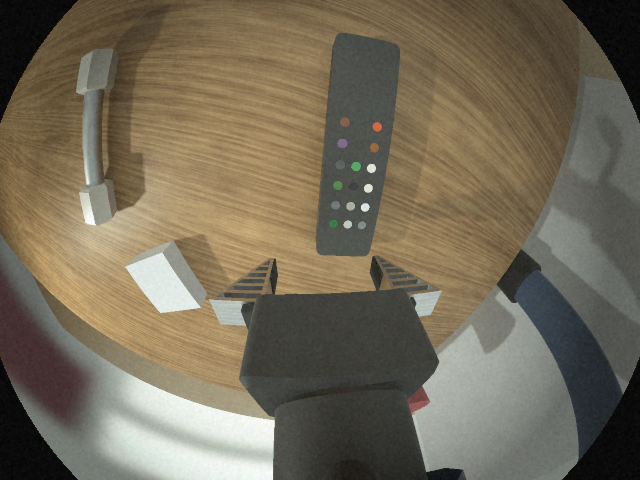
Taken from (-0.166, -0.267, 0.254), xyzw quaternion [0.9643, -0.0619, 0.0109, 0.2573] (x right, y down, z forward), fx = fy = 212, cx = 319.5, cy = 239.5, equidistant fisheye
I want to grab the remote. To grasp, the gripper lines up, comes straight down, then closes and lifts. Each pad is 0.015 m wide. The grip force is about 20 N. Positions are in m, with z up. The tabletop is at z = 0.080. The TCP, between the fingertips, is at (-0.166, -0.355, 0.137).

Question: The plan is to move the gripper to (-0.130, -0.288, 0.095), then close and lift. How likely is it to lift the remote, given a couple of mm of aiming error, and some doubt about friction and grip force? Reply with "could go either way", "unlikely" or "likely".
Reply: likely

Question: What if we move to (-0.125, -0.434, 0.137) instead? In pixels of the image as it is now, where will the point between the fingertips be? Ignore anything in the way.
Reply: (376, 325)

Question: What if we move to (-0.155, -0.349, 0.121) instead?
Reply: (337, 244)
